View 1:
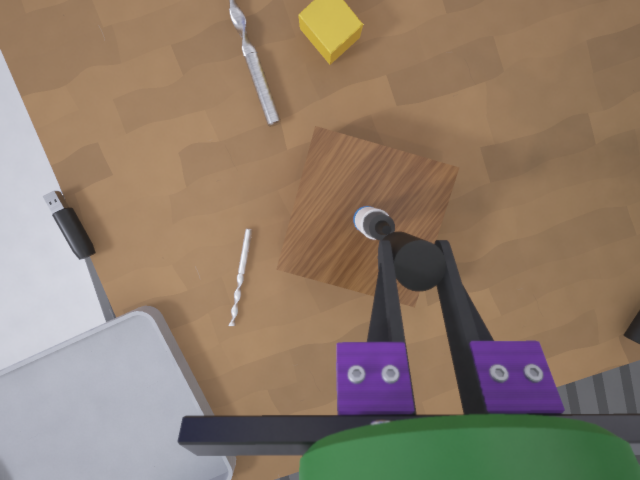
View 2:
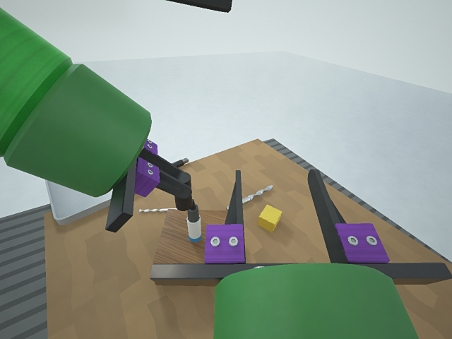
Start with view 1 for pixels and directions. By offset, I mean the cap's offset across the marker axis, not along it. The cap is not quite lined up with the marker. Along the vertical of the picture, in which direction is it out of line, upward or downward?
Downward
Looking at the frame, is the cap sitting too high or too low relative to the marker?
Too low
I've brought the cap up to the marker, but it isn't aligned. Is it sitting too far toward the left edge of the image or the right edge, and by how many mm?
The right edge, 5 mm
